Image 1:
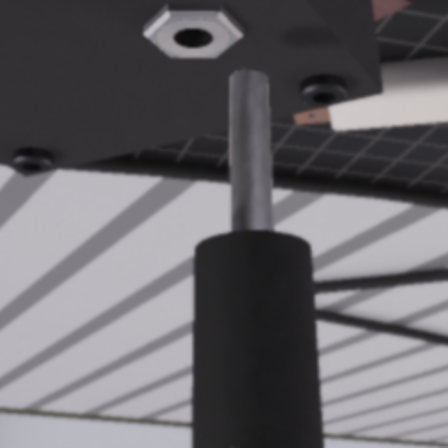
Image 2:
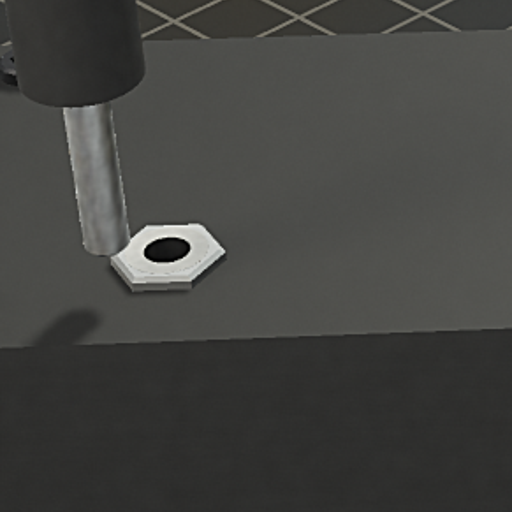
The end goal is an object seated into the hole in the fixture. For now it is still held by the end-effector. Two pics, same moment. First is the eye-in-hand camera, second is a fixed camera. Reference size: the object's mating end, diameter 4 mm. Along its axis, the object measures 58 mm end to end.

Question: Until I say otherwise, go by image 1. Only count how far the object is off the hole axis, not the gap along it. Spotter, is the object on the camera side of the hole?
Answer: No
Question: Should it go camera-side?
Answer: Yes.
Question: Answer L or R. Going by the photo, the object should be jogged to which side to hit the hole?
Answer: L
